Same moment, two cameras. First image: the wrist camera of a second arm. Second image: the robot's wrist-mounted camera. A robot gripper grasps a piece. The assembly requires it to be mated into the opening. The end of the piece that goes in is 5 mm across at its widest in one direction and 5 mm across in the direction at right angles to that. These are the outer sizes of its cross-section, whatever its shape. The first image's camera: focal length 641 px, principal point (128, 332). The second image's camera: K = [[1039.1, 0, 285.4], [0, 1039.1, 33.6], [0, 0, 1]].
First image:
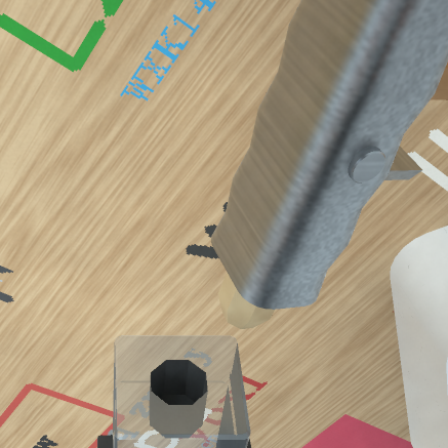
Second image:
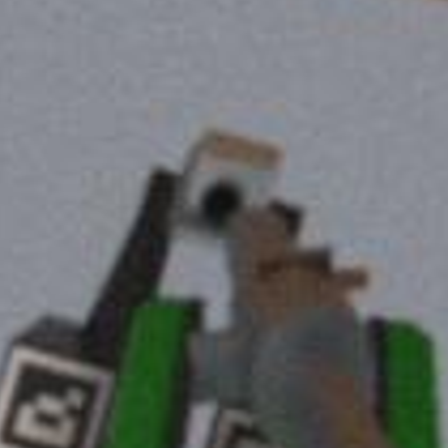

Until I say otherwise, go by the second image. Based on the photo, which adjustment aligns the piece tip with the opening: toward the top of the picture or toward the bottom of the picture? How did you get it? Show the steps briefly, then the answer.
Tip at (248, 232), opening at (220, 205)
Gap along the axis ≈ 10.0 mm
Pushed straight in, it lands at (253, 216)
Its miss has a component of 10.5 px toward the bottom of the picture
Scale that way ≈ 7.03 px/mm
Offset = 10.5 / 7.03 = 1.5 mm
Answer: up

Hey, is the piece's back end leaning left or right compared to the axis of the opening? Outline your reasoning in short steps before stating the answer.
Tip at (248, 232)
50 mm back along its center line: (316, 387)
If it were straight, that would be at (205, 369)
The difference has a component of 110.1 px right
At about 11.91 px/mm, that's 110.1 / 11.91 = 9.2 mm
Its back end leans asin(9.2 / 50) = 11° that way, so its tip points left
Answer: right

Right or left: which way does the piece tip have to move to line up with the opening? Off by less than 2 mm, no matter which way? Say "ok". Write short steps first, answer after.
Tip at (248, 232), opening at (220, 205)
Gap along the axis ≈ 10.0 mm
Pushed straight in, it lands at (253, 216)
Its miss has a component of 32.9 px right
Scale that way ≈ 7.06 px/mm
Offset = 32.9 / 7.06 = 4.7 mm
Answer: left

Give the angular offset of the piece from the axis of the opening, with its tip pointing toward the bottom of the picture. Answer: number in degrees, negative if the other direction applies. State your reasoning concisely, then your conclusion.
Tip at (248, 232)
50 mm back along its center line: (316, 387)
If it were straight, that would be at (205, 369)
The difference has a component of 20.5 px toward the bottom of the picture
At about 11.76 px/mm, that's 20.5 / 11.76 = 1.7 mm
Its back end leans asin(1.7 / 50) = 2° that way, so its tip points toward the top of the picture
Answer: -2
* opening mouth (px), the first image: (178, 381)
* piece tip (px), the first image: (240, 316)
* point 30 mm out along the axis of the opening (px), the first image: (205, 109)
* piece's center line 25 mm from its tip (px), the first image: (367, 39)
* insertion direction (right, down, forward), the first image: [0.00, 0.66, 0.75]
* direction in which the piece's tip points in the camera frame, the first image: [-0.19, 0.66, 0.73]
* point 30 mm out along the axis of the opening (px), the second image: (194, 259)
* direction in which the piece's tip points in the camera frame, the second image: [-0.15, -0.07, 0.99]
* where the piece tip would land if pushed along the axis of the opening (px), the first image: (227, 383)
